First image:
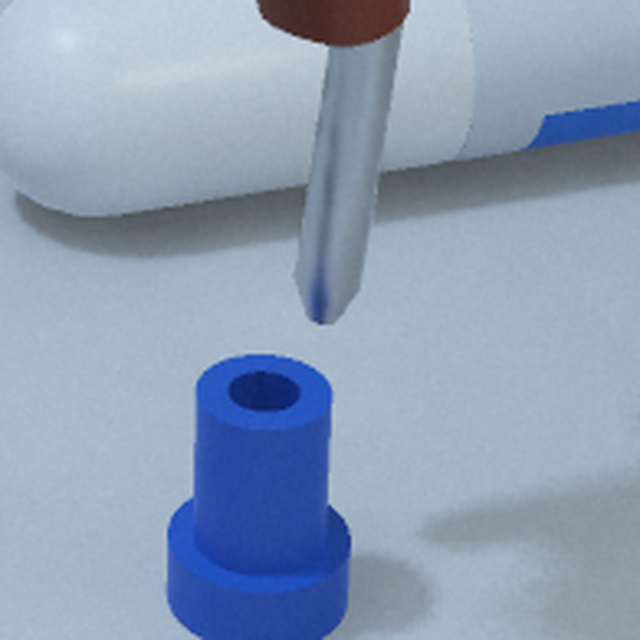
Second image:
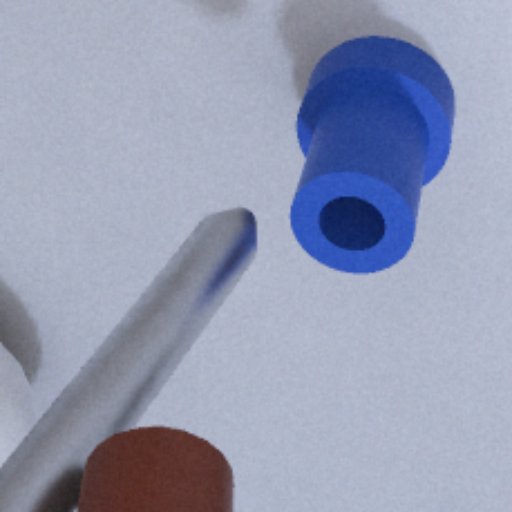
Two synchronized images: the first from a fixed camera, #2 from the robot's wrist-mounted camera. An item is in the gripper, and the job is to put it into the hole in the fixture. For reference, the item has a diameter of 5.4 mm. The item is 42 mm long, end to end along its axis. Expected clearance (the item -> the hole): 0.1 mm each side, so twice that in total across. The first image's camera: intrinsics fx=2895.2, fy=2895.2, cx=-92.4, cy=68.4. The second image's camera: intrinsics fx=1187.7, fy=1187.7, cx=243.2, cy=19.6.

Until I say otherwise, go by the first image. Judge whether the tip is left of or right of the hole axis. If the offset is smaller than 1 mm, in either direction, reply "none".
Right
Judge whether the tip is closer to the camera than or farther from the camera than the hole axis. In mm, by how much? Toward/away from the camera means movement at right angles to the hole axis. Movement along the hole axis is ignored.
Farther, 8 mm
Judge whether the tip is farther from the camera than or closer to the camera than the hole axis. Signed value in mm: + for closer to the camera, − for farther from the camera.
-8
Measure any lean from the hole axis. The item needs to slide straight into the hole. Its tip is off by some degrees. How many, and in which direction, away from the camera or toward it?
11 degrees, toward the camera.
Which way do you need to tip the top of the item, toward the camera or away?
toward
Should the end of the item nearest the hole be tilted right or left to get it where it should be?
right
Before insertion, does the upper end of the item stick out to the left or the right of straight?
right
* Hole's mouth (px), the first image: x=264, y=391
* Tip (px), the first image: x=321, y=318
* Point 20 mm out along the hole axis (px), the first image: x=271, y=168
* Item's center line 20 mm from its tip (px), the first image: x=358, y=81
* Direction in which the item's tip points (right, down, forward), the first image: [-0.10, 0.95, 0.30]
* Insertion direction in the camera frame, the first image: [0.03, 0.89, 0.46]
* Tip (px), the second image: x=243, y=219
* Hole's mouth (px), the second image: x=351, y=223
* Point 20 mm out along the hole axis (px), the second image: x=311, y=398
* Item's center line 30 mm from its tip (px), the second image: x=44, y=479
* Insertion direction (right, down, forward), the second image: [0.22, -0.46, 0.86]
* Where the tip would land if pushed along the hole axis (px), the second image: x=248, y=205
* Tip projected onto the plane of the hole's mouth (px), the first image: x=320, y=340
